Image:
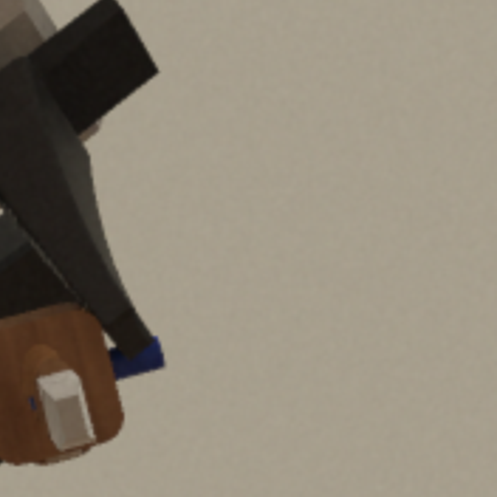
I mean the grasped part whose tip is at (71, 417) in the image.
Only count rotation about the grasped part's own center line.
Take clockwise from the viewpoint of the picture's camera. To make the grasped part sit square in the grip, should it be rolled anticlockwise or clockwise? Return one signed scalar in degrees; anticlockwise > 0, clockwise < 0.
23

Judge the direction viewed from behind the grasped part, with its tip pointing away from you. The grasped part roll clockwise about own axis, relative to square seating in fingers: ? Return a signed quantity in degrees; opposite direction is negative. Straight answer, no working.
-23

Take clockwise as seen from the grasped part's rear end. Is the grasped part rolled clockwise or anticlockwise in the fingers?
anticlockwise
